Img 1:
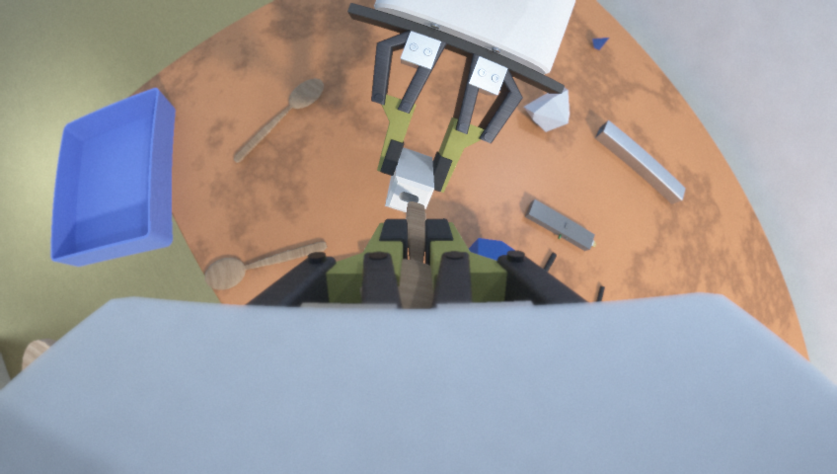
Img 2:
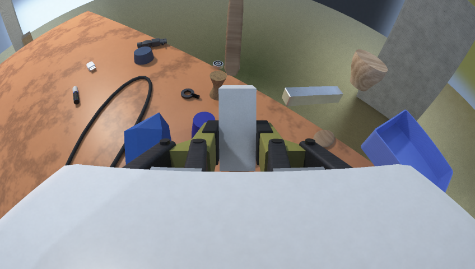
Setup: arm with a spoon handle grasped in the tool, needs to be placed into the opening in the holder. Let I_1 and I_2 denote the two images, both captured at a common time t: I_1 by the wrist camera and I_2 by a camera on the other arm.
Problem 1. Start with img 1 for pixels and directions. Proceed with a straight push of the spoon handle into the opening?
No. Tilt the spoon handle's tail end 14° further from the camera, pivoting on its leading end. Twist it 4° clockwise, as seen from its tail end. Move the spoon handle 3.8 mm to the left. Then guide it straight in.
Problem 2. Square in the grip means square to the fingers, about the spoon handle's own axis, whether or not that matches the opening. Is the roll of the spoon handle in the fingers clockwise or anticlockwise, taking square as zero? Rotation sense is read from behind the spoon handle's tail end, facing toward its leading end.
clockwise
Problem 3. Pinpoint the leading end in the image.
(416, 204)
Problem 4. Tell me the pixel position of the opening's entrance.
(408, 198)
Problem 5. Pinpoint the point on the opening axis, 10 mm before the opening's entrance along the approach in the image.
(408, 206)
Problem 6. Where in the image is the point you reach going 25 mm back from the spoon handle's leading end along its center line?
(416, 217)
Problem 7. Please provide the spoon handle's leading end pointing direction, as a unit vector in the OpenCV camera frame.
[-0.01, -0.32, 0.95]
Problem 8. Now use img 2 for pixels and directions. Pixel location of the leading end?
(231, 75)
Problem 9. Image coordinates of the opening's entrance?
(237, 86)
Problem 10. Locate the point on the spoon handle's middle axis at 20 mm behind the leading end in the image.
(233, 41)
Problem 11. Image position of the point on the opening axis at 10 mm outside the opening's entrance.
(237, 69)
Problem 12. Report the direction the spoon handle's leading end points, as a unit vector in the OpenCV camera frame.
[-0.06, 0.93, 0.37]
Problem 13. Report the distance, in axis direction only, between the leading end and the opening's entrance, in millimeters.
6.4
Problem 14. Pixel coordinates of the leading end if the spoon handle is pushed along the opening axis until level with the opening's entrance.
(231, 86)
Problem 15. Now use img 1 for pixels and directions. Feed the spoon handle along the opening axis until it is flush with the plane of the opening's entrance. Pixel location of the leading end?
(416, 198)
